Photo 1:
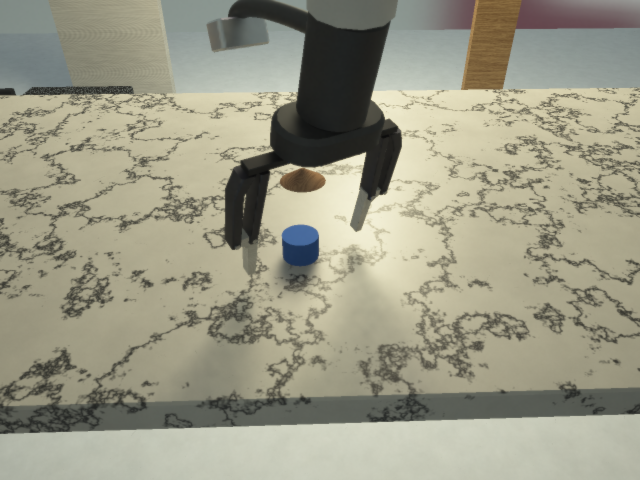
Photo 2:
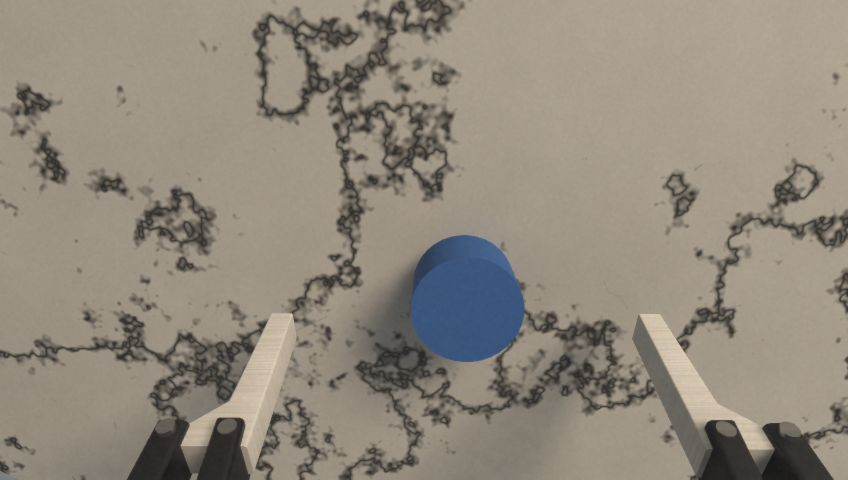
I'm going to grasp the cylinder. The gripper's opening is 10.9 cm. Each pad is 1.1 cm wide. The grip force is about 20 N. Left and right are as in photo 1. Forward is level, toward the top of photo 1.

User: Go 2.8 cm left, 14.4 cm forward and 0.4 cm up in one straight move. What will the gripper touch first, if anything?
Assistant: Nothing
